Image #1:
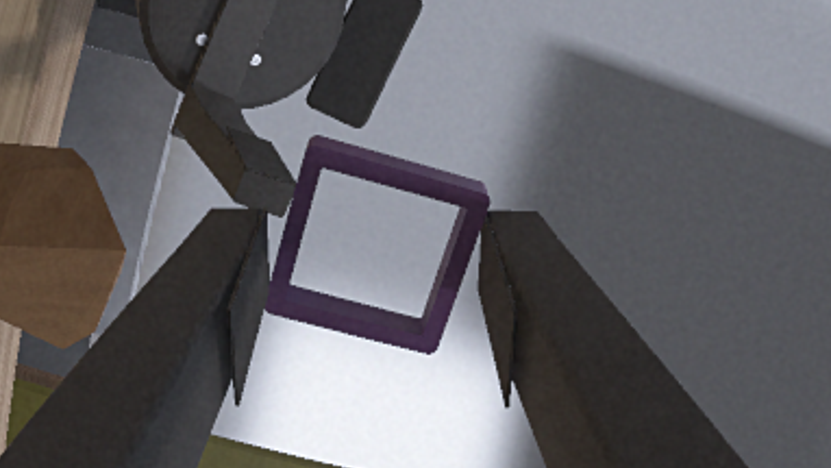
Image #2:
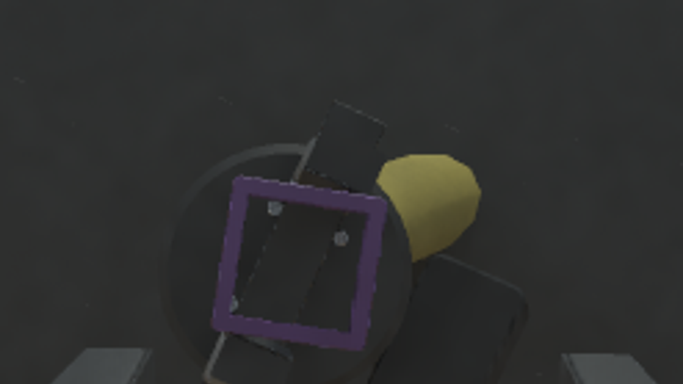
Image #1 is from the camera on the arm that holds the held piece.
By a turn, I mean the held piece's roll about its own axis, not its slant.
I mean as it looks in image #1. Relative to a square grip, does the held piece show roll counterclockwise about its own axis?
No
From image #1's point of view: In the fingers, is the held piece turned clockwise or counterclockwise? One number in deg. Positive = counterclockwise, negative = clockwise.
-16
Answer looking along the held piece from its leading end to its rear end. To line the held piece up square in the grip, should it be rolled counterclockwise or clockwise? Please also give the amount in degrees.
16° clockwise
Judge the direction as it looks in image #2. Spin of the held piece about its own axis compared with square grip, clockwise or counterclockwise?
Counterclockwise
